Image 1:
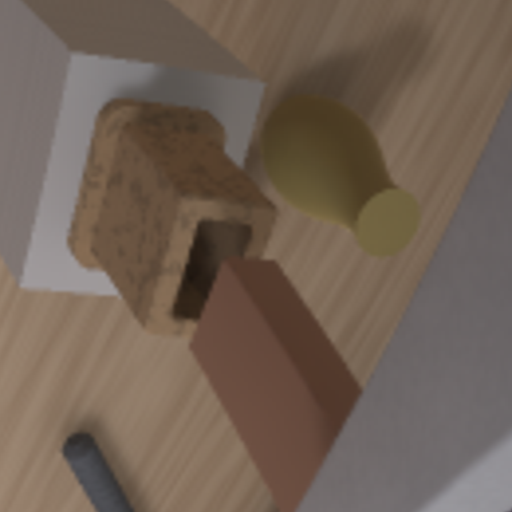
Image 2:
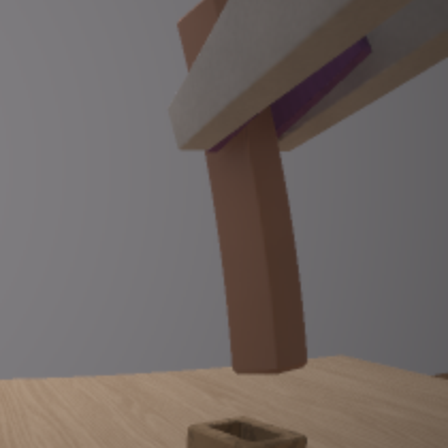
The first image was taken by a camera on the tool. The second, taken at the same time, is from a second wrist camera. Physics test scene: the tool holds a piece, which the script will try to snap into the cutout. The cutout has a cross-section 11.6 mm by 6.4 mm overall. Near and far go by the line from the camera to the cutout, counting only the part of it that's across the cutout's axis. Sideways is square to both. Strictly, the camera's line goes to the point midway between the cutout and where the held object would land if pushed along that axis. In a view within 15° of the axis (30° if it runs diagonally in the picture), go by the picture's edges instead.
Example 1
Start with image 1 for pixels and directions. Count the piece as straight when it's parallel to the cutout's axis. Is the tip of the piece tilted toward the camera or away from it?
toward

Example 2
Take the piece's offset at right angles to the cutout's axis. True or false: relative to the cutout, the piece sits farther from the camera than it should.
False

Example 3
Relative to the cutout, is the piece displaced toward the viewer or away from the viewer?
Toward the viewer
